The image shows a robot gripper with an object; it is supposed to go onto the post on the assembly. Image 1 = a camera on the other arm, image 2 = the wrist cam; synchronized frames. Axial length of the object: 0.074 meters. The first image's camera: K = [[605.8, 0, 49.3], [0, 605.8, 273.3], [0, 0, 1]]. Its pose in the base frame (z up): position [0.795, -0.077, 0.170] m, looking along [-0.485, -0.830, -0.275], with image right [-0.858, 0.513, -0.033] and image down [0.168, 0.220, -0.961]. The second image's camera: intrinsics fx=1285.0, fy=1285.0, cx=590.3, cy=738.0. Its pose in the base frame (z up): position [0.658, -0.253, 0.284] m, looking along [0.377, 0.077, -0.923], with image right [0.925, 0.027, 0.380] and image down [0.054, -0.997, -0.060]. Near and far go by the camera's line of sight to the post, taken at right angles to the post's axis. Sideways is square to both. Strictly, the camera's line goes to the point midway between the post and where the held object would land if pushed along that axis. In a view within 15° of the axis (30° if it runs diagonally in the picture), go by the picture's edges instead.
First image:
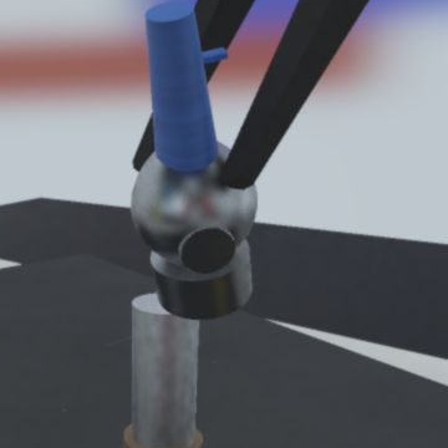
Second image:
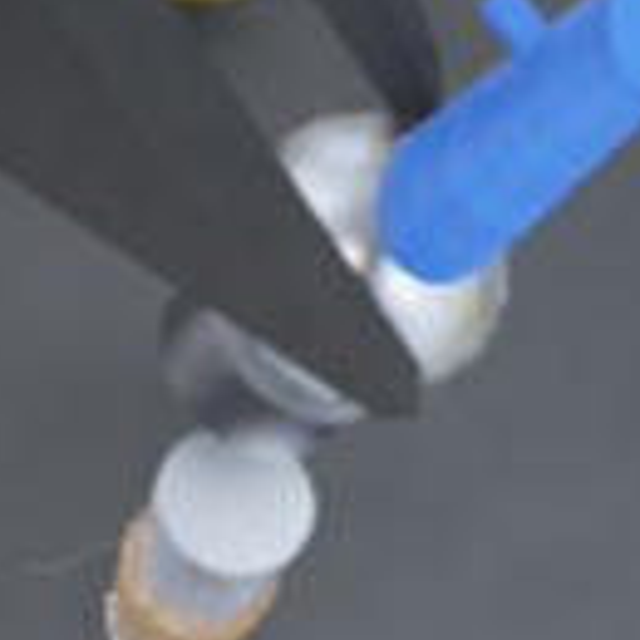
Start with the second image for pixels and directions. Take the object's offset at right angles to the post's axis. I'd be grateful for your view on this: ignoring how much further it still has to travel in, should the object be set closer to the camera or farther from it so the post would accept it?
closer

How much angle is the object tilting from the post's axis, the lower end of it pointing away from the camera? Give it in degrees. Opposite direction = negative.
-16

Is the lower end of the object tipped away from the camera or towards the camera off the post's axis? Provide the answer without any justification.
towards
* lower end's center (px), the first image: (203, 290)
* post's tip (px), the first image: (165, 303)
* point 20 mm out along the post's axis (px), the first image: (166, 238)
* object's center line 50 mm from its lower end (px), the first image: (182, 120)
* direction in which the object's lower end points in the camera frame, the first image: [0.24, 0.81, 0.54]
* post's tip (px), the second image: (237, 500)
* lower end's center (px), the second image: (254, 364)
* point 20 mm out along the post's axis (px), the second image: (258, 461)
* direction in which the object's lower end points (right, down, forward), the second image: [-0.66, 0.19, 0.72]
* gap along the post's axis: 8.0 mm
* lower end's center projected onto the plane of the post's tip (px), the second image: (245, 384)
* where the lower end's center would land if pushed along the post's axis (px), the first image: (202, 318)
